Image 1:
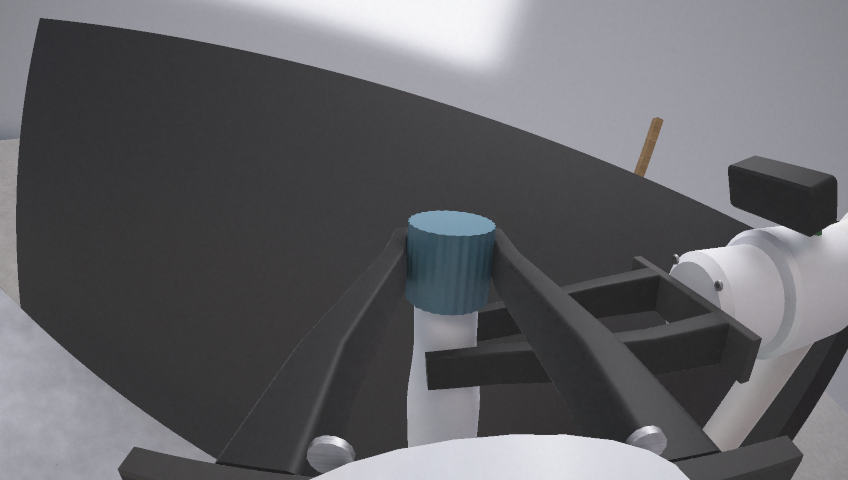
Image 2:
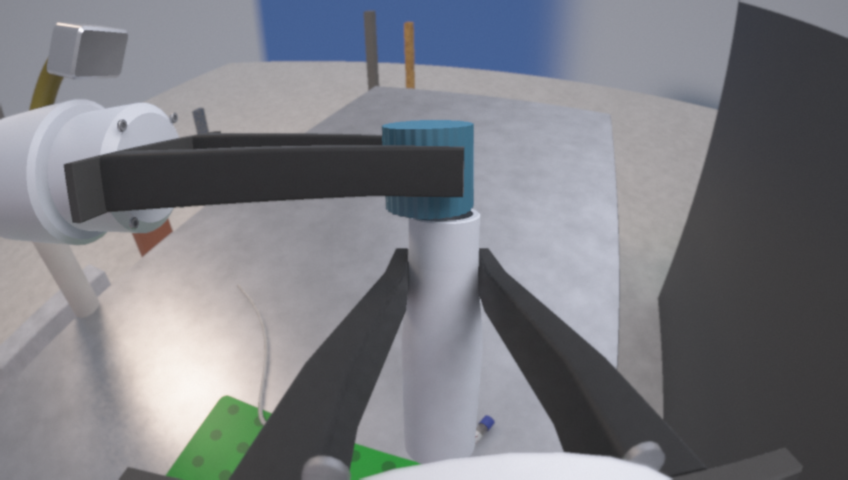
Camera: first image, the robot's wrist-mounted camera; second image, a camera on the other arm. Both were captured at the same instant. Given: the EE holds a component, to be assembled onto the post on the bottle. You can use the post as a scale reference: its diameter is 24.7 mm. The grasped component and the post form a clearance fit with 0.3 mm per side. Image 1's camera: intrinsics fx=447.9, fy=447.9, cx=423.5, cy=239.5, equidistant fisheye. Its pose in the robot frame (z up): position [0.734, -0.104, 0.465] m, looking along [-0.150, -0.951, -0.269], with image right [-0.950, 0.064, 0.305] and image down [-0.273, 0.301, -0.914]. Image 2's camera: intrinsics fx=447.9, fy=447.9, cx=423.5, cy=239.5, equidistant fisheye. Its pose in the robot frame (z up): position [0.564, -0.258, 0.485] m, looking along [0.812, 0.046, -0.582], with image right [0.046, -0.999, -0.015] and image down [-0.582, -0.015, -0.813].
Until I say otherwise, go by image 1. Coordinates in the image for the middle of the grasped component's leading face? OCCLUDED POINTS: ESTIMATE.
x=446, y=295

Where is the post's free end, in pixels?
x=446, y=295

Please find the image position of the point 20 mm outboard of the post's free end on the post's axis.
x=447, y=245

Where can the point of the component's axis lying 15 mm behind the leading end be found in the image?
x=449, y=257

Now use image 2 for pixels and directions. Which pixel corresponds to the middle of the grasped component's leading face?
x=429, y=205

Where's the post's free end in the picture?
x=444, y=212

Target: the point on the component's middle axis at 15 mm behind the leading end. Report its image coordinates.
x=428, y=162

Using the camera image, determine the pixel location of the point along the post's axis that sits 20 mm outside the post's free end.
x=444, y=155

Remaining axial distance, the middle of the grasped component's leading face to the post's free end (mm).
2.3 mm

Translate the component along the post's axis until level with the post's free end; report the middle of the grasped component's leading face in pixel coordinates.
x=429, y=212

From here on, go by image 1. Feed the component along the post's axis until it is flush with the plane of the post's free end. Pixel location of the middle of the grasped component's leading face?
x=446, y=301

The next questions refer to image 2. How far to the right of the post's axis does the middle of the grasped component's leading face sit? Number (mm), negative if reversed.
-5.0

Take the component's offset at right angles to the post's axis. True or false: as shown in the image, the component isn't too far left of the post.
False

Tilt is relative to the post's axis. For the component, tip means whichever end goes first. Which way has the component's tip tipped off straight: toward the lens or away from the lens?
Away from the lens, by 2.5°.

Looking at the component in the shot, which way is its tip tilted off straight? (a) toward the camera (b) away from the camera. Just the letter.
b

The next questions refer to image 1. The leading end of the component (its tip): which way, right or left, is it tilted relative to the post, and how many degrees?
Left, 2.7°

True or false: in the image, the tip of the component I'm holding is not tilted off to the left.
False
